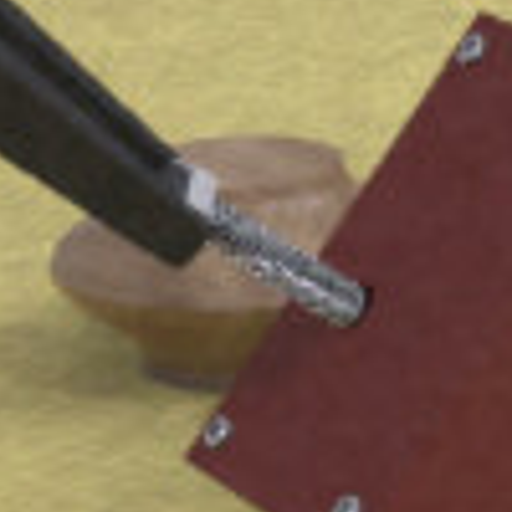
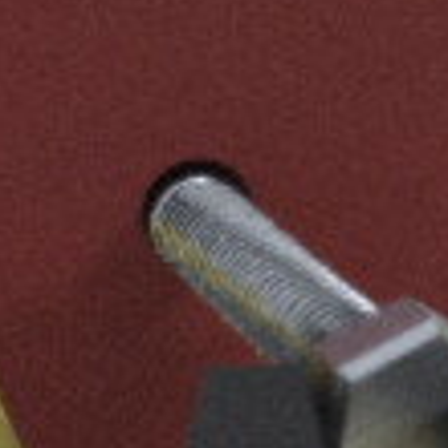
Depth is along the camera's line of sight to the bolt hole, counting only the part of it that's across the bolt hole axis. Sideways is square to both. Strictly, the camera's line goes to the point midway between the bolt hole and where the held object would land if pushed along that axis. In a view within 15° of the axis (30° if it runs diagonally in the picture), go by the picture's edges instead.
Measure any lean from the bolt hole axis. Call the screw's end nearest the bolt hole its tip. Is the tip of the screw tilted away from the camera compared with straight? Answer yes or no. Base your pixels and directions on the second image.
no
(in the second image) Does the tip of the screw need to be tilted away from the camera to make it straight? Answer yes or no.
yes
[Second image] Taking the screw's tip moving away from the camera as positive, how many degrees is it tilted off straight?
-5°
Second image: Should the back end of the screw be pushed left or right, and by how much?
Left, 7°
